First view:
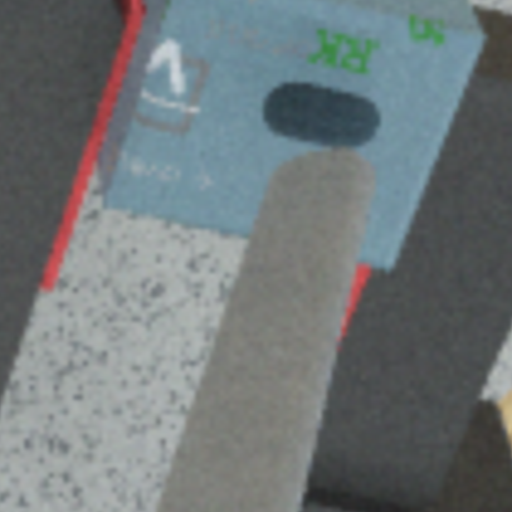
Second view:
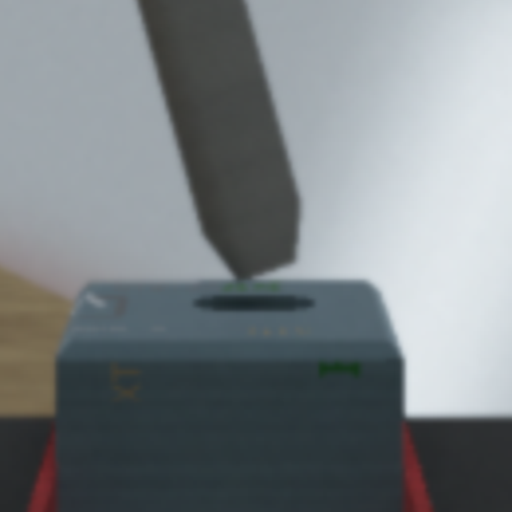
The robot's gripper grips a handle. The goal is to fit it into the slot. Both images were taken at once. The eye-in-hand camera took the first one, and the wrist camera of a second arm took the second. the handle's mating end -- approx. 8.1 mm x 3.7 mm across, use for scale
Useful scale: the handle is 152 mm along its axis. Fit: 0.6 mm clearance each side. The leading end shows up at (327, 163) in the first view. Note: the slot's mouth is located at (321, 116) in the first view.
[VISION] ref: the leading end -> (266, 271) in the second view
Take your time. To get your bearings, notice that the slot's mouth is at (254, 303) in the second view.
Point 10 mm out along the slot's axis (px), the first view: (338, 180)
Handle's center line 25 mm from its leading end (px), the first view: (290, 292)
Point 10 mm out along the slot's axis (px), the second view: (254, 170)
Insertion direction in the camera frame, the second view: [0.00, 0.99, 0.16]
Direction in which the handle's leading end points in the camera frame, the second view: [0.27, 0.96, 0.08]
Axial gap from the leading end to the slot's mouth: 3 mm
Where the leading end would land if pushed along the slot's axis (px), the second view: (266, 310)
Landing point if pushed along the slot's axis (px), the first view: (322, 144)
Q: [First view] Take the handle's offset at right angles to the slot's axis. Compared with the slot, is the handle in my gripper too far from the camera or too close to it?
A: It's too far from the camera.
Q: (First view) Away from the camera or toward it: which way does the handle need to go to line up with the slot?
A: toward
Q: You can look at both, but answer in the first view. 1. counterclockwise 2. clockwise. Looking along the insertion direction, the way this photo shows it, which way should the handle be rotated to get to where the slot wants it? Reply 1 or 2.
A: 2
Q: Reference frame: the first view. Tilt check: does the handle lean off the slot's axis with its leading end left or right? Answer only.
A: Right
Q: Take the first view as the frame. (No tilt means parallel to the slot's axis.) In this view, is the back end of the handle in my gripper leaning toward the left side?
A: Yes
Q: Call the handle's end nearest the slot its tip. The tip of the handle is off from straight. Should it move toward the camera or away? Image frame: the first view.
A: toward
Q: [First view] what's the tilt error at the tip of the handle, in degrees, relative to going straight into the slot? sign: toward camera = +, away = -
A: -12°
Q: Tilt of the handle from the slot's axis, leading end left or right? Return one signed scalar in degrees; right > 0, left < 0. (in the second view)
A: 15
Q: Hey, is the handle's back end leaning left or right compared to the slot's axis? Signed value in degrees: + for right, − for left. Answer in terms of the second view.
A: -15
